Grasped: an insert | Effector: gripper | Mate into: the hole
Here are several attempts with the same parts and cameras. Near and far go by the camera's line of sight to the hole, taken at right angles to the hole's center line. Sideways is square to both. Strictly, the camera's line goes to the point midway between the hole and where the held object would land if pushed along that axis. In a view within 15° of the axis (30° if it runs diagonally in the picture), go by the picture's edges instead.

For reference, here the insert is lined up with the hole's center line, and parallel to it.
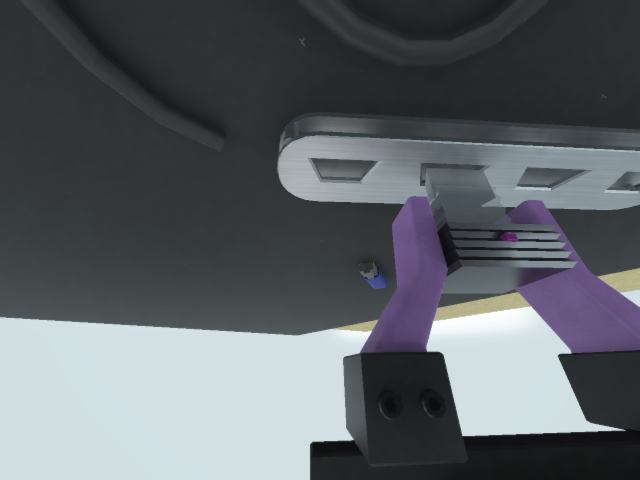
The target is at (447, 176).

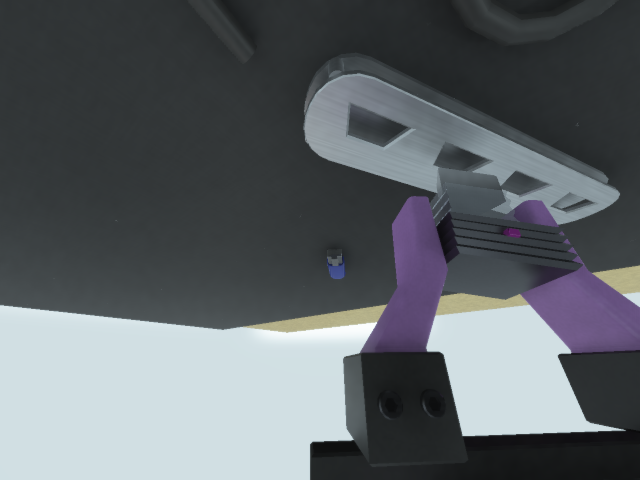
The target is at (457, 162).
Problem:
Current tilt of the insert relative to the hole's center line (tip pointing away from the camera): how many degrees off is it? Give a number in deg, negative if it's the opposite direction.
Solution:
8
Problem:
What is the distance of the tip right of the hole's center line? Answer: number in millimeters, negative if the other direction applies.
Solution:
-1.5

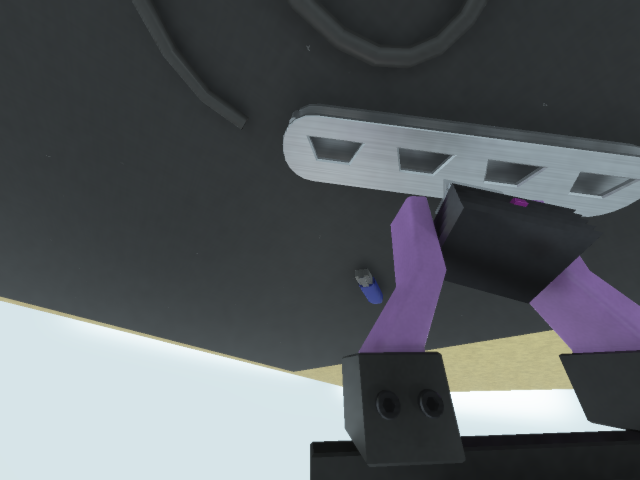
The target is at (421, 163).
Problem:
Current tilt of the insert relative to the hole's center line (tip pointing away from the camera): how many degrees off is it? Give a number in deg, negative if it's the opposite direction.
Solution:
17
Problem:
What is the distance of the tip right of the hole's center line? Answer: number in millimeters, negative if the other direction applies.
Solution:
12.0

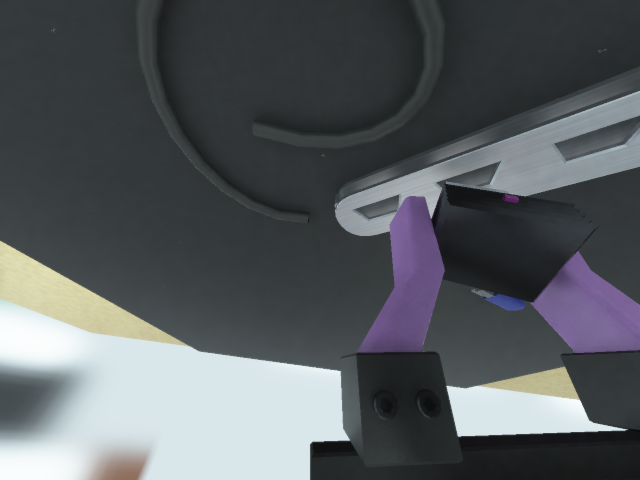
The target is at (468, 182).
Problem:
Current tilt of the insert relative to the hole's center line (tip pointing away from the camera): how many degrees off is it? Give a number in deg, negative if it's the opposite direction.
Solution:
22
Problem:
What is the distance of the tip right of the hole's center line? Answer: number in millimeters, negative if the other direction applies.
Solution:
-1.0

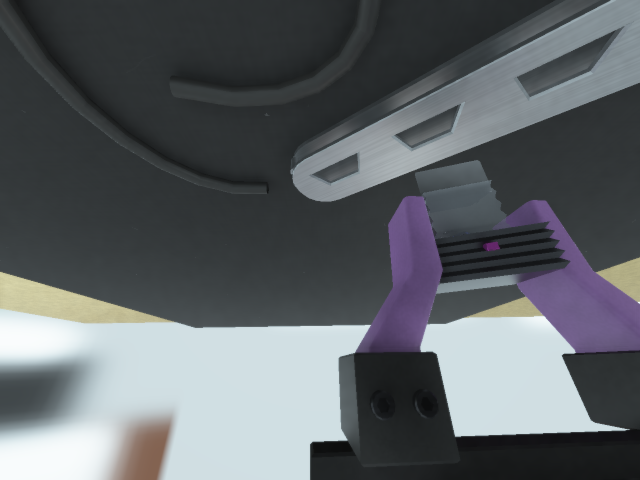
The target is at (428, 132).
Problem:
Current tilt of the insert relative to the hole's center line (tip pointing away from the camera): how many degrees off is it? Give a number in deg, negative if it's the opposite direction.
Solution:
-8

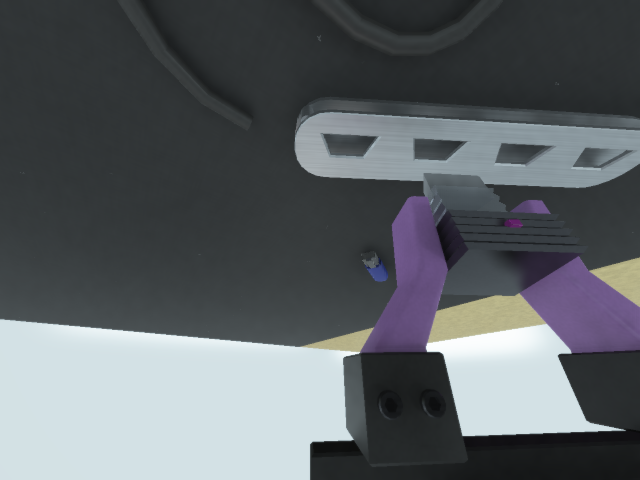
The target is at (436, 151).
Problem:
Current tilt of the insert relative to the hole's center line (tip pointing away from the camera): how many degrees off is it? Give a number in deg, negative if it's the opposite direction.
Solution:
5
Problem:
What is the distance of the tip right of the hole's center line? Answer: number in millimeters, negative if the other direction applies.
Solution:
-1.5

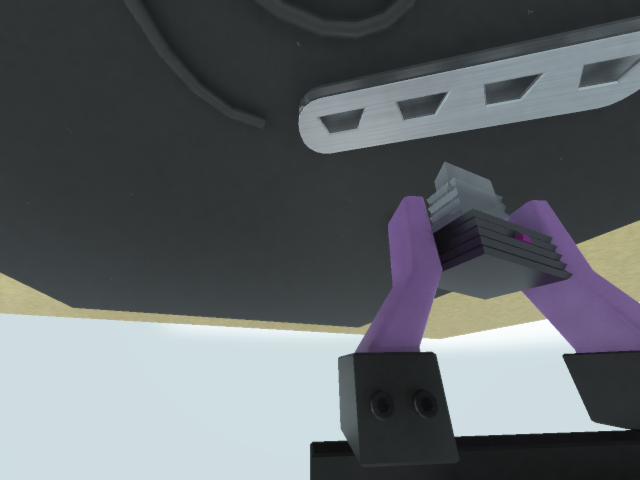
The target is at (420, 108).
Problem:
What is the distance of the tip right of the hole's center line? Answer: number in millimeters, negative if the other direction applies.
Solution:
2.9

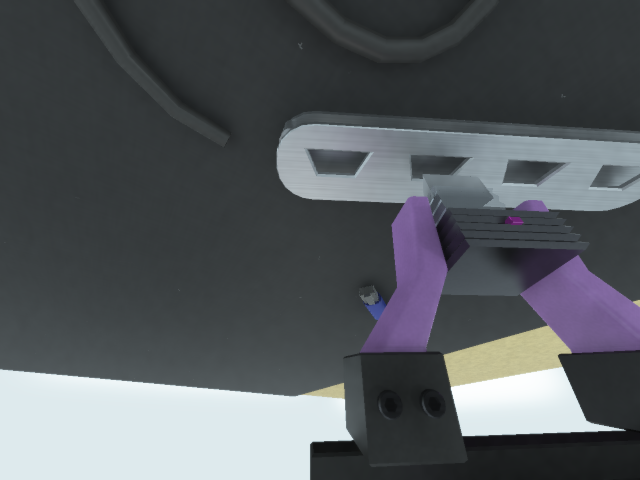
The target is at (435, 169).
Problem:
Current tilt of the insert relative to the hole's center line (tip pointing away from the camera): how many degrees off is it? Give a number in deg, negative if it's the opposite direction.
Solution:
-1
